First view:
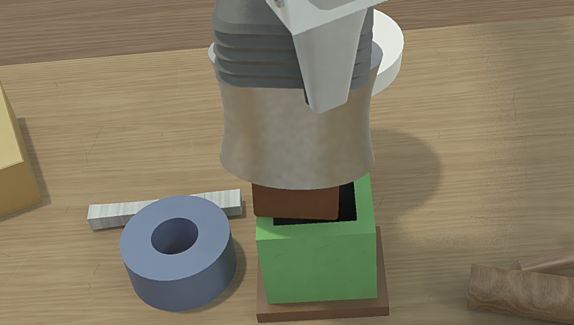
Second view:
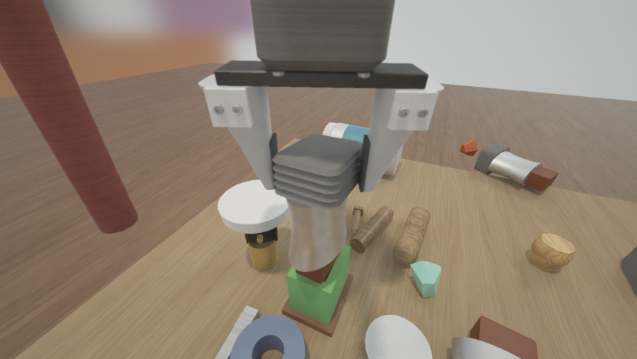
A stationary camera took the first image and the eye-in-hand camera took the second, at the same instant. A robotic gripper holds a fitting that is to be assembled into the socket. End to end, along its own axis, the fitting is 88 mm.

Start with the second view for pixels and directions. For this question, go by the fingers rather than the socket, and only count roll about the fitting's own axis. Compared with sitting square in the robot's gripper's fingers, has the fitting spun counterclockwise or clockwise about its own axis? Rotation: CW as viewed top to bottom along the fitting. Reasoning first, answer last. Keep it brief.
Across its bottom, its midline runs from (307, 258) to (330, 268)
Square in the fingers, that would run from (305, 263) to (331, 264)
So it's rolled about 27° clockwise
Final answer: clockwise
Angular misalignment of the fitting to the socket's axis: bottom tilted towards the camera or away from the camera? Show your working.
Bottom at (318, 263)
50 mm back along its center line: (320, 206)
If it were straight, that would be at (320, 210)
The difference has a component of 3.9 px away from the camera
At about 1.04 px/mm, that's 3.9 / 1.04 = 3.8 mm
Its top leans asin(3.8 / 50) = 4° that way, so its bottom points towards the camera
Final answer: towards
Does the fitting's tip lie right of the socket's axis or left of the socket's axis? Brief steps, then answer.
Bottom at (318, 263), socket at (320, 260)
Gap along the axis ≈ 3.4 mm
Pushed straight in, it lands at (318, 266)
Its miss has a component of 2.1 px left
Scale that way ≈ 1.35 px/mm
Offset = 2.1 / 1.35 = 1.6 mm
Final answer: left
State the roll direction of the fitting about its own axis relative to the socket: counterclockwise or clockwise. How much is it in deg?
clockwise, 4 degrees
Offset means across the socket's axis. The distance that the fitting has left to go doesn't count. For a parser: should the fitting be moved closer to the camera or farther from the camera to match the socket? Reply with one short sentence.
It should be moved farther from the camera.
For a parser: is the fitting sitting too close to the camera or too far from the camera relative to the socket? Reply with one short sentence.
It is too close to the camera.
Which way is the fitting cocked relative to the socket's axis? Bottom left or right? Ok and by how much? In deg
0 degrees
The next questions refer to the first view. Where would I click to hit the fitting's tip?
(297, 199)
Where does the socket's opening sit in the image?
(314, 203)
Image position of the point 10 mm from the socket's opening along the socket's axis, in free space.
(312, 184)
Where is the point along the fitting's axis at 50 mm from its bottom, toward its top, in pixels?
(295, 94)
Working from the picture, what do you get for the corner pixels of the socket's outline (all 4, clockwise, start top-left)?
(273, 186), (353, 181), (357, 220), (273, 226)
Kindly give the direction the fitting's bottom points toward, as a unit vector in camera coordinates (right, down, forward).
[0.02, 0.74, 0.68]
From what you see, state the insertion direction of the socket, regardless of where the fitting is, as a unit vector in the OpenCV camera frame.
[0.09, 0.71, 0.69]
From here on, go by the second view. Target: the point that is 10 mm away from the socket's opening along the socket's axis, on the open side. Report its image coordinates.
(321, 250)
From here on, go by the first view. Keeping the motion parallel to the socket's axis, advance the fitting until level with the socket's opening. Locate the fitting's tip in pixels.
(298, 205)
